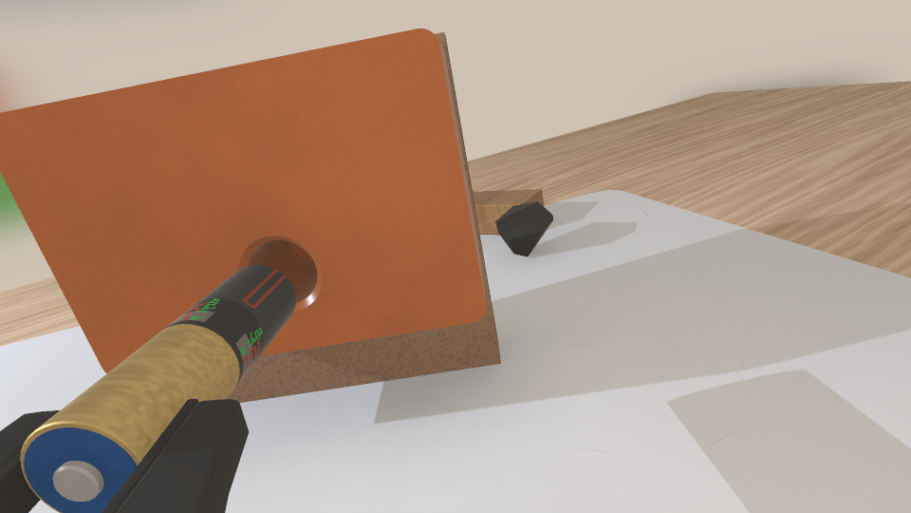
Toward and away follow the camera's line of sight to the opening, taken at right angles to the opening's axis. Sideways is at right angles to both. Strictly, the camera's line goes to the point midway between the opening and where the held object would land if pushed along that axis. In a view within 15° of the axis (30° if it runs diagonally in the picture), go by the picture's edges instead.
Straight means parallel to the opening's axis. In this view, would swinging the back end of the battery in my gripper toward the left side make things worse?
Yes
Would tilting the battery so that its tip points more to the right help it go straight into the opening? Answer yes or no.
no
